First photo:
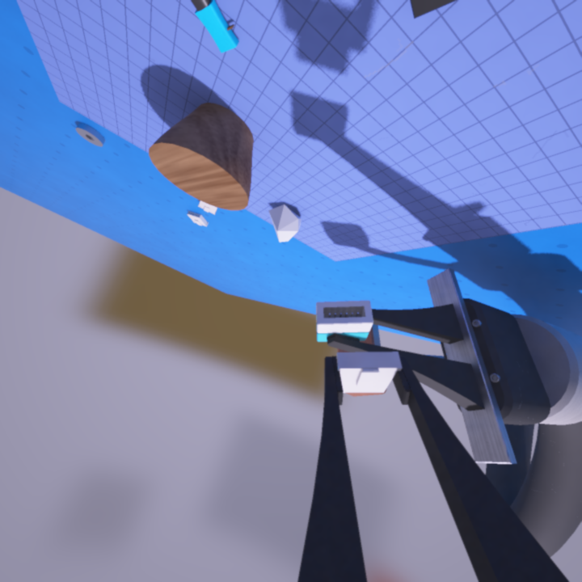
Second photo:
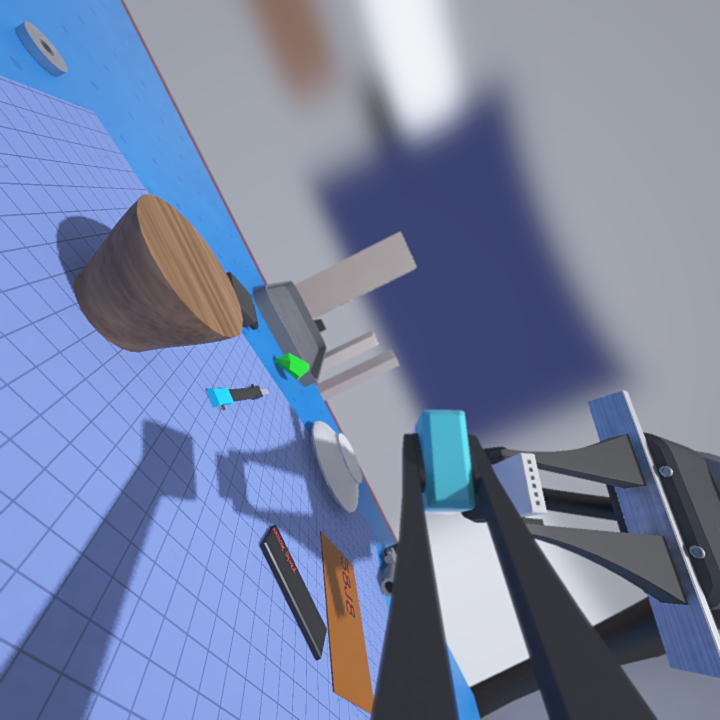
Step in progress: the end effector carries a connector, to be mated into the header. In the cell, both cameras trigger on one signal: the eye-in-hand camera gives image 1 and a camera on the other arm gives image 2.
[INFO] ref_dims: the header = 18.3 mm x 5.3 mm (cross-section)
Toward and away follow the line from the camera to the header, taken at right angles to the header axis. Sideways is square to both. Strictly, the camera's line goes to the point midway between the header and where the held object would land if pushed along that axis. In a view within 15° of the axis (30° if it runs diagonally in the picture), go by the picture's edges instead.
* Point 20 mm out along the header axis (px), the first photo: (348,290)
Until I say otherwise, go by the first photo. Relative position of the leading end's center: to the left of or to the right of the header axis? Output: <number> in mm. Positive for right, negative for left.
14.2
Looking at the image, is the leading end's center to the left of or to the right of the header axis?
Right
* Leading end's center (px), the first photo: (358,386)
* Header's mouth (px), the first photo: (344,312)
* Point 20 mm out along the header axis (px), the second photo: (421,480)
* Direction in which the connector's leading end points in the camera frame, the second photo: [0.16, -0.48, -0.86]
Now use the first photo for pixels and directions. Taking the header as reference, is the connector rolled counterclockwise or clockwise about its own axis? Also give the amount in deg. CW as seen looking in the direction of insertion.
0°
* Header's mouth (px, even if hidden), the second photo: (431,471)
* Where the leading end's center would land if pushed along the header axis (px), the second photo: (539,480)
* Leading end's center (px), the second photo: (533,481)
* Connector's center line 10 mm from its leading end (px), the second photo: (516,487)
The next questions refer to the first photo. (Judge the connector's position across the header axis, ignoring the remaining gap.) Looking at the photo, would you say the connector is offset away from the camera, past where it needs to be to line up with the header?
No
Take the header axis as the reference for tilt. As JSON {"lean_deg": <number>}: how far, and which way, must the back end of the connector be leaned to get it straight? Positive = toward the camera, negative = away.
{"lean_deg": 10}
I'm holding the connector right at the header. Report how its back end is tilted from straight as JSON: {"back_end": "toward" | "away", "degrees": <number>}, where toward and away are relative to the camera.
{"back_end": "away", "degrees": 10}
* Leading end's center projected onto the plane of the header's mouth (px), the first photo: (356,388)
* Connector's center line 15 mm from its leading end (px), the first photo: (364,369)
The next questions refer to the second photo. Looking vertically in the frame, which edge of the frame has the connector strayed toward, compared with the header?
The bottom edge
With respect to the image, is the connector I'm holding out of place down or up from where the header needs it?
down
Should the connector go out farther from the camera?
No
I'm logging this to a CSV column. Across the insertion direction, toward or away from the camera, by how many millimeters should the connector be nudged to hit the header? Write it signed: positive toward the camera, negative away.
28.7
